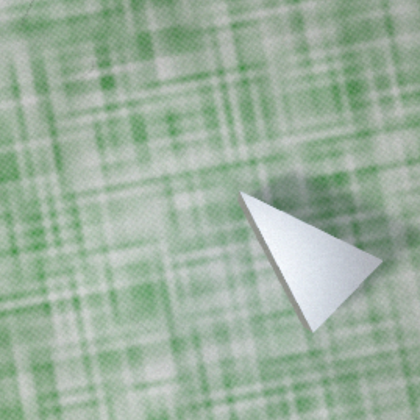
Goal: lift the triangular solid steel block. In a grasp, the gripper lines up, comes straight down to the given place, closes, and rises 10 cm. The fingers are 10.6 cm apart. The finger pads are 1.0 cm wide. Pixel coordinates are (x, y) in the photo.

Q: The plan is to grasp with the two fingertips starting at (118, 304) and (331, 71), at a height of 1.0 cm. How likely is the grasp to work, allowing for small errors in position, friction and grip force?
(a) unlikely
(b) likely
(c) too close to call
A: c
